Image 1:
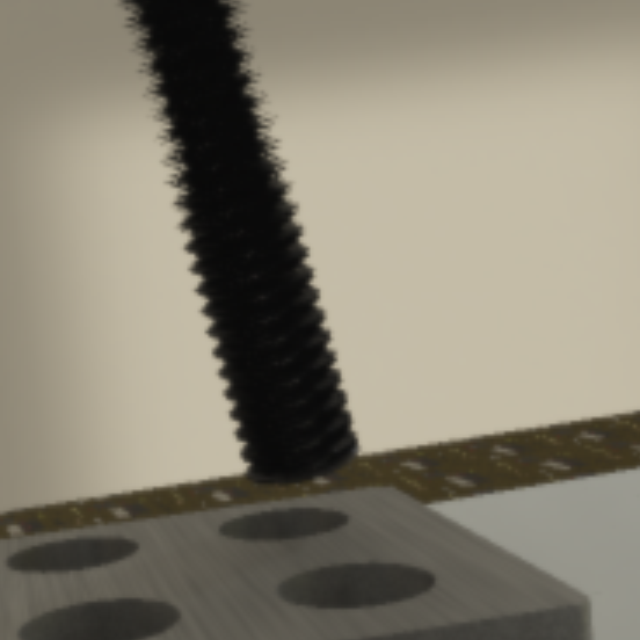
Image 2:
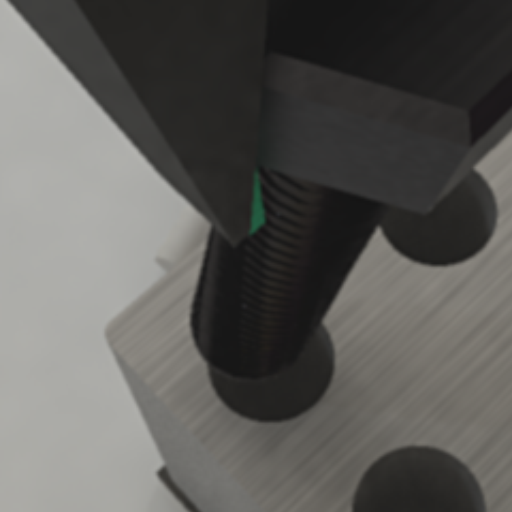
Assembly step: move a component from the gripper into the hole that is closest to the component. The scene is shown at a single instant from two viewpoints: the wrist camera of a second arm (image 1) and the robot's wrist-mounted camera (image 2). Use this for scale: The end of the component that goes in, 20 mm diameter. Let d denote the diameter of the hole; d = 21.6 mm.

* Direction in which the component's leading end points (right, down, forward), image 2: [-0.18, 0.37, 0.91]
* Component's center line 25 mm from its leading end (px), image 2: (267, 281)
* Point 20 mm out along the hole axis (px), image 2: (265, 319)
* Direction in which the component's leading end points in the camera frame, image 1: [0.27, 0.94, 0.20]
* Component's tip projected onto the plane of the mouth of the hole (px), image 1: (308, 519)
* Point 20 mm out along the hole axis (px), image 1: (271, 404)
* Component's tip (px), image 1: (303, 465)
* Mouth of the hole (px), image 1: (283, 523)
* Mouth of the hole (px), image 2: (271, 360)
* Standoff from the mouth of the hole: 9 mm
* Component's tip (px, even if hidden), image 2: (249, 324)

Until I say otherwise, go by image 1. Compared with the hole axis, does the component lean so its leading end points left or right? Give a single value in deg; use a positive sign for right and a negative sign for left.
9

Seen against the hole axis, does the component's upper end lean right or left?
Left
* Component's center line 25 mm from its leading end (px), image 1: (265, 320)

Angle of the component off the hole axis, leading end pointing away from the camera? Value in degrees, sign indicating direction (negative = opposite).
6

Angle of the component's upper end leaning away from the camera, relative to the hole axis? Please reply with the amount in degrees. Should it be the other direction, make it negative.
-6
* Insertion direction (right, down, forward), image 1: [0.11, 0.99, 0.12]
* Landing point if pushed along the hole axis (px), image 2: (252, 342)

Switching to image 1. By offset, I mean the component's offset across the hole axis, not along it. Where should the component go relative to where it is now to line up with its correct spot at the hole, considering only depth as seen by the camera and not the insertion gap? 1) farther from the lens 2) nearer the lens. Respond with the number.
2

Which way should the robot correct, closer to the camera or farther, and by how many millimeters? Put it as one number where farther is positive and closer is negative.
-1 mm

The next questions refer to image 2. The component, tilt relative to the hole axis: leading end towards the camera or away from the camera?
Away
